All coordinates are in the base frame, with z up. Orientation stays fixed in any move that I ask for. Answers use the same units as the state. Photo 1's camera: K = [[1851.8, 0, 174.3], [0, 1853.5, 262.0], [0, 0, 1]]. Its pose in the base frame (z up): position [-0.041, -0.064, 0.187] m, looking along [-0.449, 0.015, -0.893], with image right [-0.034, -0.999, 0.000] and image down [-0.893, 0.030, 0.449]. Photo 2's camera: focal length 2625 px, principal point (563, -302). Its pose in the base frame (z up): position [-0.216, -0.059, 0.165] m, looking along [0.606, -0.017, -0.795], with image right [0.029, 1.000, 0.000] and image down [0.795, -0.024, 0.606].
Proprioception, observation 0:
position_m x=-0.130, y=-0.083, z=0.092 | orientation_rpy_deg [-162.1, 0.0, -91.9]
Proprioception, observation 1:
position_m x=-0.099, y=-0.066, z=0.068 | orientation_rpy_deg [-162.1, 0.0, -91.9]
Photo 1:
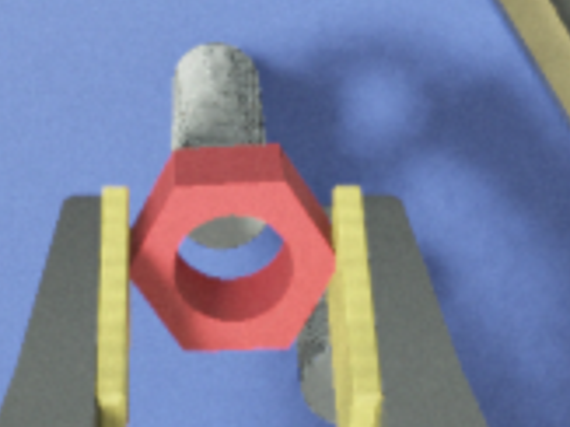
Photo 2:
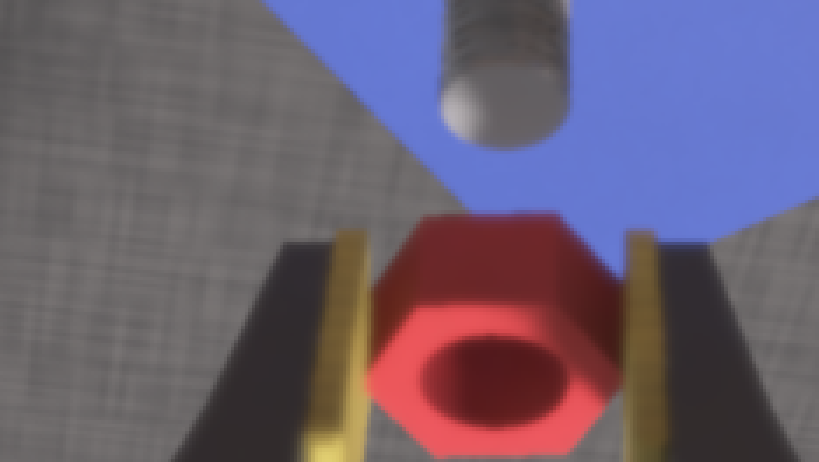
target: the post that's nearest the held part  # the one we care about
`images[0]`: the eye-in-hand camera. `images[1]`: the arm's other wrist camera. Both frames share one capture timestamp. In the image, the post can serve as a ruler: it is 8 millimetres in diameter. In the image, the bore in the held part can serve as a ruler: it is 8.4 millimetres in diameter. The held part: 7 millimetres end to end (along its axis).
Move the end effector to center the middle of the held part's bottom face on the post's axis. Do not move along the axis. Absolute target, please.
x=-0.102, y=-0.066, z=0.068
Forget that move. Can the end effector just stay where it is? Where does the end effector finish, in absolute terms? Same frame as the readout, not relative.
x=-0.099, y=-0.066, z=0.068
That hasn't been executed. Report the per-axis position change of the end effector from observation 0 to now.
x=0.031, y=0.017, z=-0.024
